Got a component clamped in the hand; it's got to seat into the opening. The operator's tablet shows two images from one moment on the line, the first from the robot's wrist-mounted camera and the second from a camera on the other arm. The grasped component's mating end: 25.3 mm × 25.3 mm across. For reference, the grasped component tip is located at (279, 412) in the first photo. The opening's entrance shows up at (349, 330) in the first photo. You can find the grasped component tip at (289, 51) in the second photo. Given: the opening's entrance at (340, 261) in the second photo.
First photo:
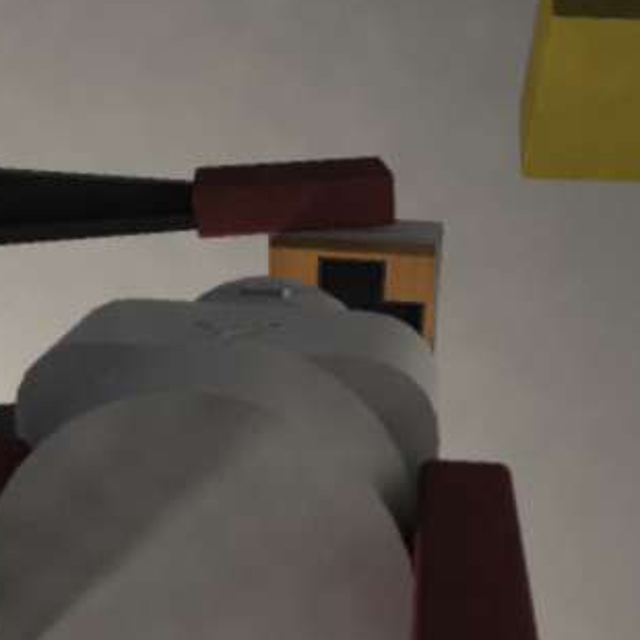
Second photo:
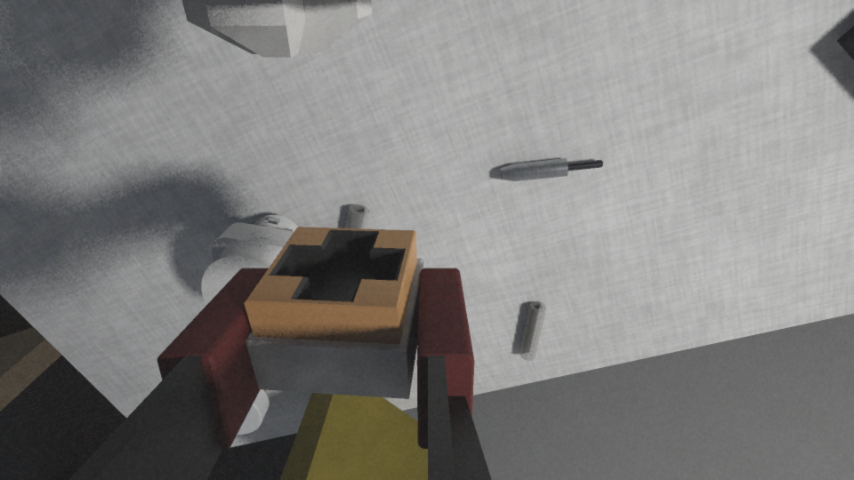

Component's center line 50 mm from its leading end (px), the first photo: (210, 592)
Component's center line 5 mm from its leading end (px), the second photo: (284, 16)
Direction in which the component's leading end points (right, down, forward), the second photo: [0.02, 0.86, 0.52]
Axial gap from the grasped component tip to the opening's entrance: 44.5 mm
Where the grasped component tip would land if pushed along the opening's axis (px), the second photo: (326, 279)
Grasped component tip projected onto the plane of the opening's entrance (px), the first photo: (312, 323)
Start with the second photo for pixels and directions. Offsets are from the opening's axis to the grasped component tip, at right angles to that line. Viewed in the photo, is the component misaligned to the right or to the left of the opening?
Left
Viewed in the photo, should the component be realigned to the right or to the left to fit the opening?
Right
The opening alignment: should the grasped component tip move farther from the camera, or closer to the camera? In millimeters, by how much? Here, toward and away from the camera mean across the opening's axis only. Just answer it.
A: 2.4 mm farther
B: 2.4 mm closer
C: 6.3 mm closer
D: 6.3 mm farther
D
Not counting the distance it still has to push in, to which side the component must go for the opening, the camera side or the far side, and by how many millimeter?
To the far side, 6.3 mm.
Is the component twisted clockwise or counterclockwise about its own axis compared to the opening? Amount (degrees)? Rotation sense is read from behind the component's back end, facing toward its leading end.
0°
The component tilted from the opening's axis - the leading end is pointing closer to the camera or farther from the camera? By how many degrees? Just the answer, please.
0°
